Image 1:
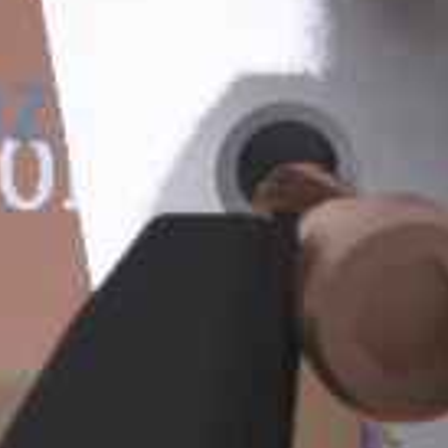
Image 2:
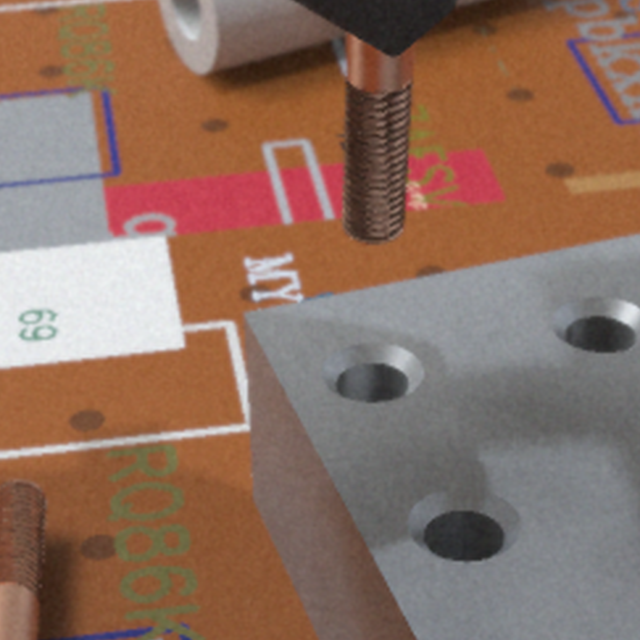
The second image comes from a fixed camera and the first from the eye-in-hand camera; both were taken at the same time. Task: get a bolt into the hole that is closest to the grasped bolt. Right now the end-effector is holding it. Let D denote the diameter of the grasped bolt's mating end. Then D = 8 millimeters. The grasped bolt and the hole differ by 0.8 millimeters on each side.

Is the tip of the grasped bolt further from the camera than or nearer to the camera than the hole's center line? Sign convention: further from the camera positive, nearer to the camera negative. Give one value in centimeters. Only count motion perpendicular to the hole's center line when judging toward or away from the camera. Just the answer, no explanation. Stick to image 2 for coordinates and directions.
-0.12

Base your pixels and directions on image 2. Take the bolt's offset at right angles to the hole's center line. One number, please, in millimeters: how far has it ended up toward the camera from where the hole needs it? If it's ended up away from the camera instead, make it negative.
+1.2 mm

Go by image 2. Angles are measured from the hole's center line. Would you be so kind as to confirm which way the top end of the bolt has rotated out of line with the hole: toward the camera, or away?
Toward

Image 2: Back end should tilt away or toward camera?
away

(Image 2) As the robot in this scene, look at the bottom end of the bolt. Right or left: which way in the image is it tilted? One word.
left

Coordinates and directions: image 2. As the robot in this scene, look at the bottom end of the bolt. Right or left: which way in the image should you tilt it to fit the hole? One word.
right

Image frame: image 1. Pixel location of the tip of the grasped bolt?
(299, 211)

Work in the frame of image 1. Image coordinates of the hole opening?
(287, 173)

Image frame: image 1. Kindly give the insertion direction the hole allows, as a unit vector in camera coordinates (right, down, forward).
[-0.08, -0.06, 0.99]

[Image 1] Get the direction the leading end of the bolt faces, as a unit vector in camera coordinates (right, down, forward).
[-0.23, -0.04, 0.97]

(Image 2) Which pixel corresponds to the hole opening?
(372, 372)

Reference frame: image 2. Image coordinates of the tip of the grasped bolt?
(372, 225)

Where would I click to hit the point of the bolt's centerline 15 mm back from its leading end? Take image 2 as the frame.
(377, 126)

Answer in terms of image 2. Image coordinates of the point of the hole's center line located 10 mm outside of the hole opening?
(372, 308)

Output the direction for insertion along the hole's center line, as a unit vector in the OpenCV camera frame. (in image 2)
[0.04, 0.80, 0.59]

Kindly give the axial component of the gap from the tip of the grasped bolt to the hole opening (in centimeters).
2.30

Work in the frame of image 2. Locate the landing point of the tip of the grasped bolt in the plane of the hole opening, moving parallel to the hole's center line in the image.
(373, 377)

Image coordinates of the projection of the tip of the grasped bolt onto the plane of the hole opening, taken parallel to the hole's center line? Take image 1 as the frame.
(300, 173)

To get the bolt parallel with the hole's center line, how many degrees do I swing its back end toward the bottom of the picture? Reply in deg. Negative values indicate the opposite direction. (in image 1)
1

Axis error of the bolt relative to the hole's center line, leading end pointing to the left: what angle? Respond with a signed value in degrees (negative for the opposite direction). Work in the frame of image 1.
8

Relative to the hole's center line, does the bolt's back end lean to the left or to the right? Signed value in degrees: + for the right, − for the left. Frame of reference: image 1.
8
